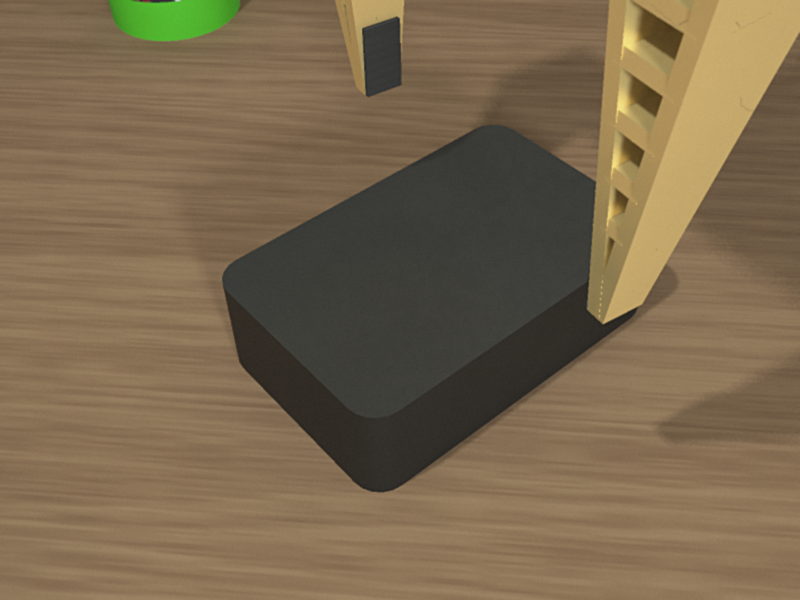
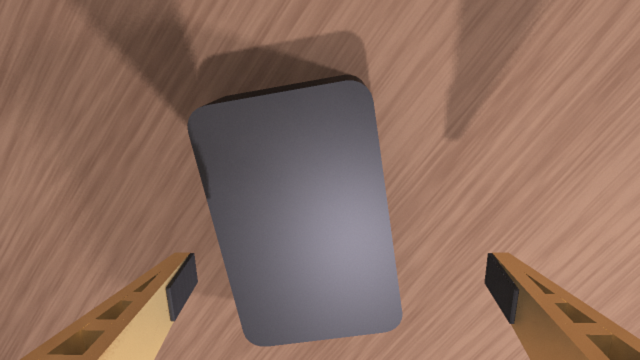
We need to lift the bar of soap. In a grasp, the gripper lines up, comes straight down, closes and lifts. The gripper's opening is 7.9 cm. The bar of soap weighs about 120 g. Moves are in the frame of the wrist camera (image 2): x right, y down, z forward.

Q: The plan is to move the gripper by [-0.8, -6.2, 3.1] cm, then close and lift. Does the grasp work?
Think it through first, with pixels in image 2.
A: Open fingertips: [201, 72] and [427, 68]
Their height above the table: 0.7 cm
Way in: clear.
The fingers overlap it by 2.0 cm from their tips.
They only catch its edge, so the first finger pushes it aside.
Answer: No.
